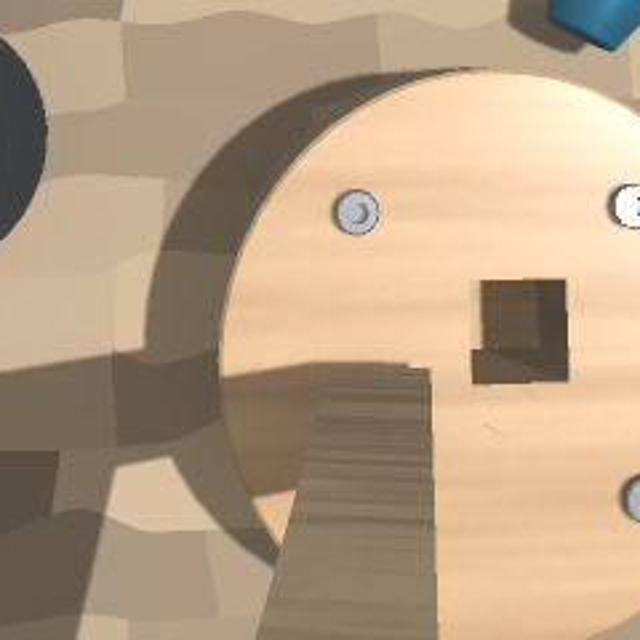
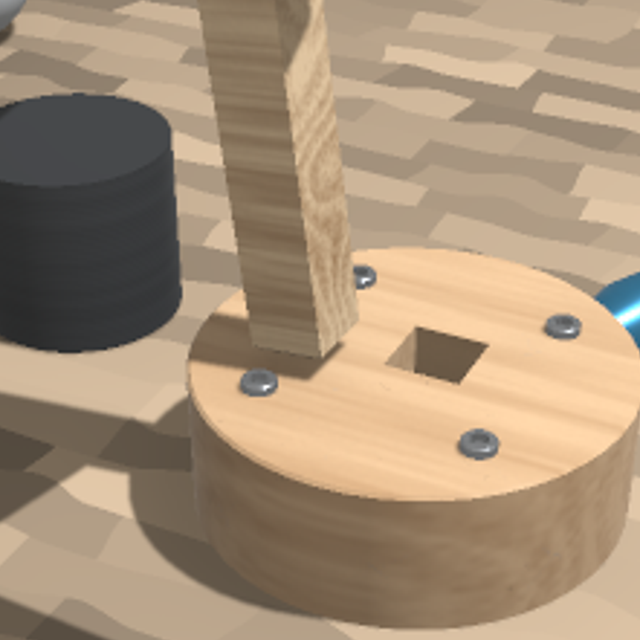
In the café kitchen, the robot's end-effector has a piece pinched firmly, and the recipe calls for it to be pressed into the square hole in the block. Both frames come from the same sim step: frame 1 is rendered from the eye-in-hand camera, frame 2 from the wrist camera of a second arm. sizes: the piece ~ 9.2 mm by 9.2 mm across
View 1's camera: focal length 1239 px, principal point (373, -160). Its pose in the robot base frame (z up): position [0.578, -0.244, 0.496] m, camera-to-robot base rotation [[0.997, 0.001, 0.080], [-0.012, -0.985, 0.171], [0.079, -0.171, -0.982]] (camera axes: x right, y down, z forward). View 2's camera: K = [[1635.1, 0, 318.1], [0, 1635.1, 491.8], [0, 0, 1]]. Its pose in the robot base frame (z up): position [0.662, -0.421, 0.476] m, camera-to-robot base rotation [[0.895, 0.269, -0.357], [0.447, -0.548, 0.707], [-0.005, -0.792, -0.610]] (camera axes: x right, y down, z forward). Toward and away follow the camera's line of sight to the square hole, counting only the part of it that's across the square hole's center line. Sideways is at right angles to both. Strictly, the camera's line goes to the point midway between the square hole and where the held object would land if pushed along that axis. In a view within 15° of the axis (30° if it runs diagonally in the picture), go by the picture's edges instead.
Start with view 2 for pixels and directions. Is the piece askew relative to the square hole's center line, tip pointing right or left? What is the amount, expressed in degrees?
right, 6 deg
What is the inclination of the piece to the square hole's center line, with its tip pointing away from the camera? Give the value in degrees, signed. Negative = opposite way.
-2
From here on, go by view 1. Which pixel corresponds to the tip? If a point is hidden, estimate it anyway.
(380, 417)
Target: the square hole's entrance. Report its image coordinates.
(519, 331)
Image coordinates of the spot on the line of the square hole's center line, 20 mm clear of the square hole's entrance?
(567, 385)
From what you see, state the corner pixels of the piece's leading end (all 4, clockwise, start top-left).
(337, 369), (424, 373), (423, 466), (334, 462)
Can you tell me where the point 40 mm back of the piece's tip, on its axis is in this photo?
(358, 616)
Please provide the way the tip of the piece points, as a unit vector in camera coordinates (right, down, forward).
[0.04, 0.16, 0.99]
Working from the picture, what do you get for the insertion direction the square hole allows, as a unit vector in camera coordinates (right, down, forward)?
[-0.08, 0.17, 0.98]
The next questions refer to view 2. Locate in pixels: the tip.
(306, 336)
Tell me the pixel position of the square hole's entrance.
(437, 354)
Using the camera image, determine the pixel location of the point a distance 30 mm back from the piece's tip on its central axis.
(273, 92)
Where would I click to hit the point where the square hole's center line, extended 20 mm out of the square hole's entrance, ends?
(444, 201)
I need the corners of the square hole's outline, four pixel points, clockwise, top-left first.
(416, 325), (489, 344), (458, 384), (383, 364)
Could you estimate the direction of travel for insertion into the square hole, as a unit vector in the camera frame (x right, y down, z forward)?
[0.01, 0.79, 0.61]
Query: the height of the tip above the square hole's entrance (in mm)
2.4 mm
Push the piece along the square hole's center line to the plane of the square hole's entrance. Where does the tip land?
(307, 354)
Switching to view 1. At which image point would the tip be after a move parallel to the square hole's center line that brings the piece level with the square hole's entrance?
(377, 410)
